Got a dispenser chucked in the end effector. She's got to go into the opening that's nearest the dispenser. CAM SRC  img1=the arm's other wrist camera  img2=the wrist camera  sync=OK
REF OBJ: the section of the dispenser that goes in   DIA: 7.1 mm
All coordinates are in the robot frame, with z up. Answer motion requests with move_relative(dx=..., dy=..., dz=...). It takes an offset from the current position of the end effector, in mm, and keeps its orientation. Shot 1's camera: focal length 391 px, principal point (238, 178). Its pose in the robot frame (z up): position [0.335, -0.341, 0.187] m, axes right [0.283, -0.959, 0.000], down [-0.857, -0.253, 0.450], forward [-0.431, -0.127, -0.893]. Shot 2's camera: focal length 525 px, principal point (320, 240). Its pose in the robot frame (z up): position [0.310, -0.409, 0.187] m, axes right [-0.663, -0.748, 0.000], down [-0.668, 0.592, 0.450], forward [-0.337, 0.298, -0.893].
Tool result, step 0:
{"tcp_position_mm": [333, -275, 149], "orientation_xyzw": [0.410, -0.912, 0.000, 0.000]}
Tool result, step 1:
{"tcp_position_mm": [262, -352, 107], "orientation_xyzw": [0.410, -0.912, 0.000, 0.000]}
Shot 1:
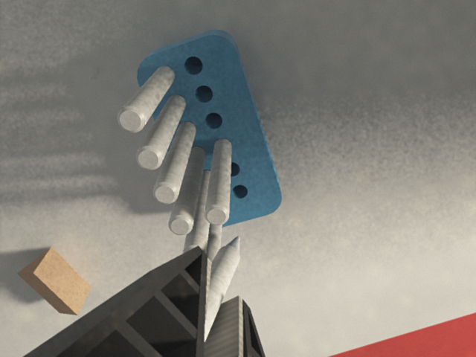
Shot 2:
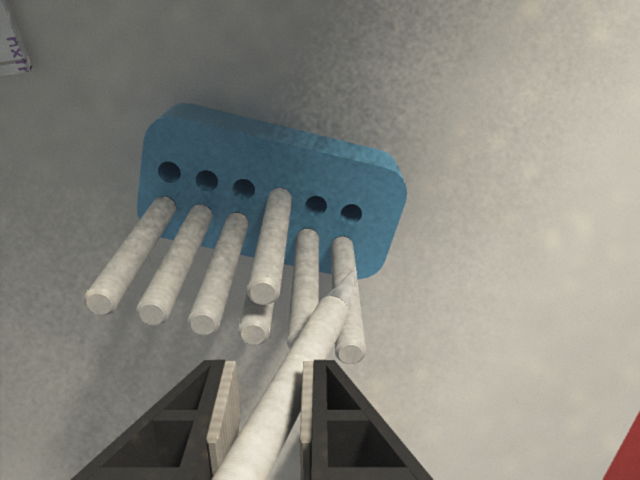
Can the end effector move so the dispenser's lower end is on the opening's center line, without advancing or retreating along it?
move_relative(dx=-1, dy=-1, dz=0)

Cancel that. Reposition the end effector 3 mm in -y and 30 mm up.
move_relative(dx=0, dy=-3, dz=30)

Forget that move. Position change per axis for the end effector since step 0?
[-71, -77, -42]

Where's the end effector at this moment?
[262, -352, 107]
